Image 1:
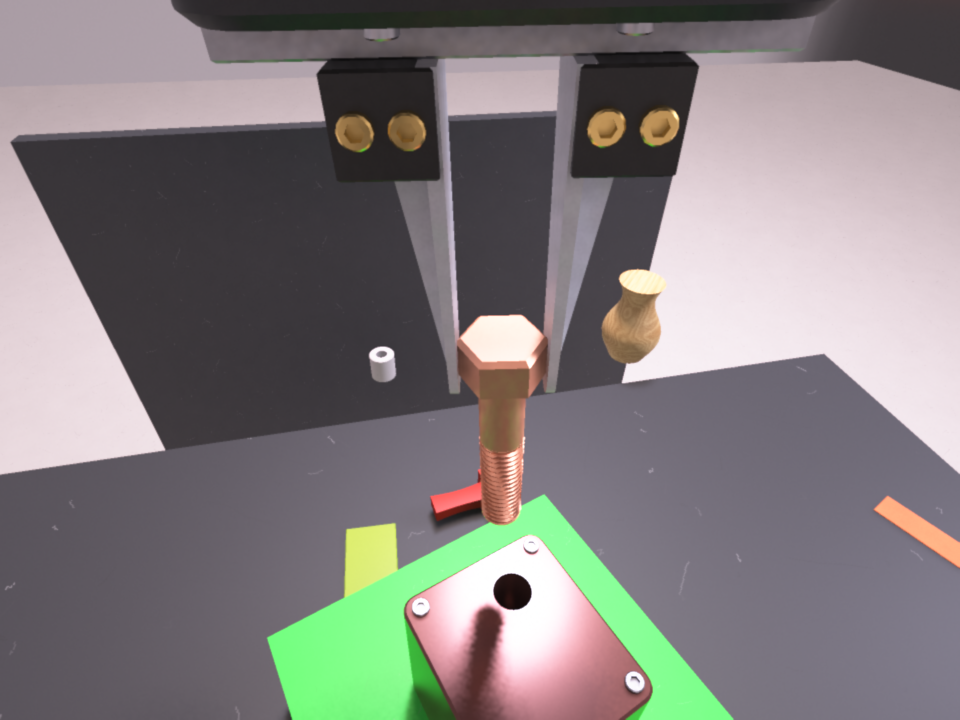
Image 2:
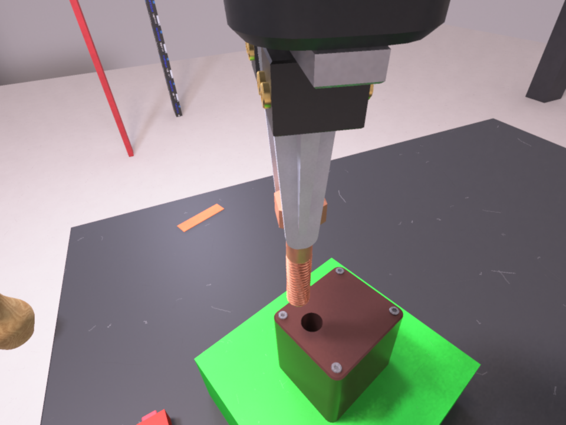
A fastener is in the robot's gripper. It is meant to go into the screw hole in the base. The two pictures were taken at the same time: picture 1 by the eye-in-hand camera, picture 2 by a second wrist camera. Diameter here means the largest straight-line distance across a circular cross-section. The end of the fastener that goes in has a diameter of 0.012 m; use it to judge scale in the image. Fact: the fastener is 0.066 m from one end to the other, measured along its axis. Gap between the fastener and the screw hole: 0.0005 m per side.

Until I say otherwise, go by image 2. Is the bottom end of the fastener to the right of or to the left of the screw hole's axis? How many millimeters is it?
7.3 mm left

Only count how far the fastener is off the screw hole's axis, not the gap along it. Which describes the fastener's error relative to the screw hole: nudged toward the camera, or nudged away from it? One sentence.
It's nudged toward the camera.

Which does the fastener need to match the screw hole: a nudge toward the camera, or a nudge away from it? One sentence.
It needs a nudge away from the camera.

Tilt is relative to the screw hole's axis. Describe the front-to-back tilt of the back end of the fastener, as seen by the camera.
Leaning toward the camera

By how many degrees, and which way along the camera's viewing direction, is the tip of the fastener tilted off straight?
2.0° away from the camera
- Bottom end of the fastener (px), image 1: (501, 509)
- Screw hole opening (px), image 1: (512, 591)
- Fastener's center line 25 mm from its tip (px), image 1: (501, 455)
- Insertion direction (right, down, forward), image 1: [-0.02, 0.77, 0.63]
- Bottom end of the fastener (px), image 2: (298, 297)
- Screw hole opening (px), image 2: (311, 322)
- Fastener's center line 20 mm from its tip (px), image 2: (298, 272)
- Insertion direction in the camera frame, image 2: [0.05, 0.78, 0.62]
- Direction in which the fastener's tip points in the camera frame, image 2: [0.02, 0.76, 0.65]
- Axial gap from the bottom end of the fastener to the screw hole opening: 32.2 mm
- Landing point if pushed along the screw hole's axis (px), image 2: (299, 332)
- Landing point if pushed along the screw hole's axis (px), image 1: (496, 566)

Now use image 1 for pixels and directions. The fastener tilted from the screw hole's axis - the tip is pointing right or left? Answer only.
Right

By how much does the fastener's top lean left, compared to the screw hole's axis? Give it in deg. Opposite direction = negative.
2.2
